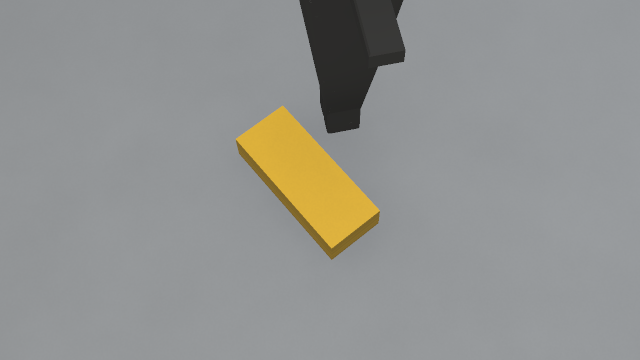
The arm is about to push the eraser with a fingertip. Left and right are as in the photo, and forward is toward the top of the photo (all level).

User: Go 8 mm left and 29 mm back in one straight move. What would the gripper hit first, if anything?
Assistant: The eraser
